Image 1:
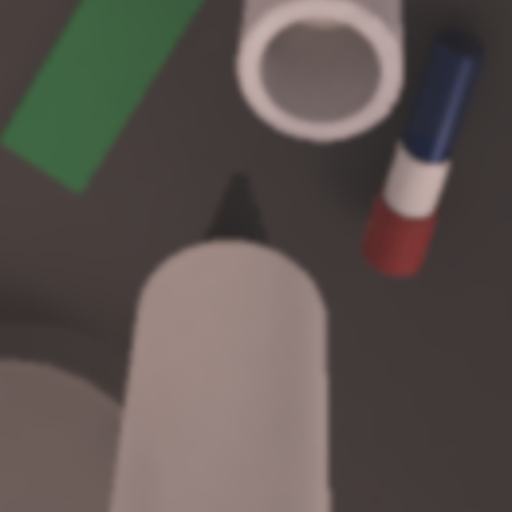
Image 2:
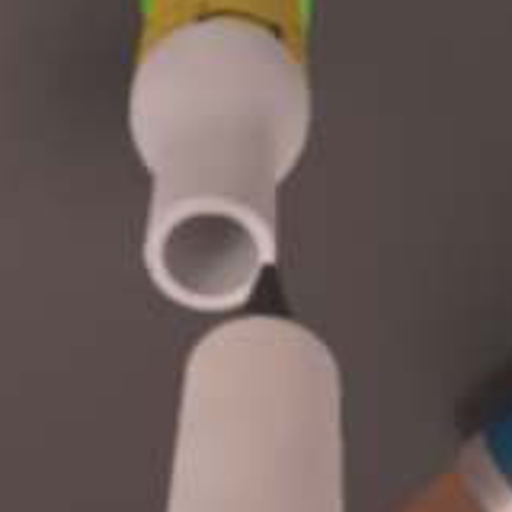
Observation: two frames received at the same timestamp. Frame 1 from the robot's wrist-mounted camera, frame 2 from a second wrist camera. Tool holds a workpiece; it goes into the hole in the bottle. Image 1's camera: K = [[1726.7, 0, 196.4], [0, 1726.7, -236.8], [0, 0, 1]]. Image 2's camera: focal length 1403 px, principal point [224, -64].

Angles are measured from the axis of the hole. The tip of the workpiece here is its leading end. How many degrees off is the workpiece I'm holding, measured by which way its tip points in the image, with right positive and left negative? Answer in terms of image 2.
2°
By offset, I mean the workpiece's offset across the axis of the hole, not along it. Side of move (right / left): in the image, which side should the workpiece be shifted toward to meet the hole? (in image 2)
Left
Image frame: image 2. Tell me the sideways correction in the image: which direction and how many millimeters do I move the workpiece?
Left, 7.3 mm
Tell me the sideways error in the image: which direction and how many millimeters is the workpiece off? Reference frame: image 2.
Right, 7.3 mm
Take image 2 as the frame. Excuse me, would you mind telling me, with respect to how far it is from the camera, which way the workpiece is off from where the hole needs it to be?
Too near the camera
